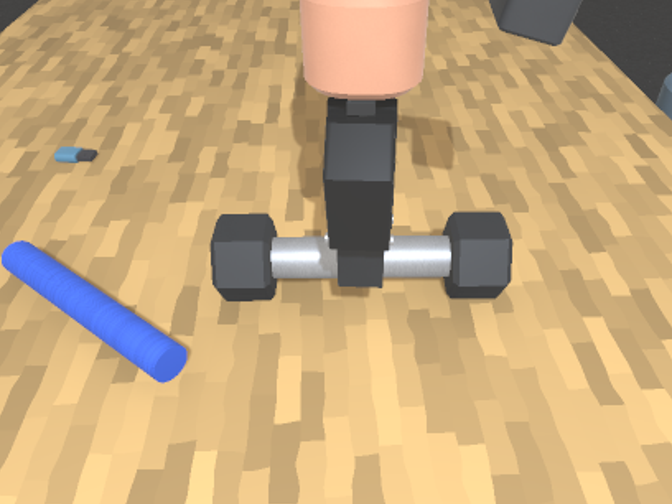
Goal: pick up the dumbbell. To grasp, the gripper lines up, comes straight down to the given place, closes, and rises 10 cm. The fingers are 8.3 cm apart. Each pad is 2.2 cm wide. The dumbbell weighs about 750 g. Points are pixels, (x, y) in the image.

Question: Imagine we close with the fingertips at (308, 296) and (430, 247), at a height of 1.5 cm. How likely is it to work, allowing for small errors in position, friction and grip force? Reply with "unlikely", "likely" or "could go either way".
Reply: unlikely
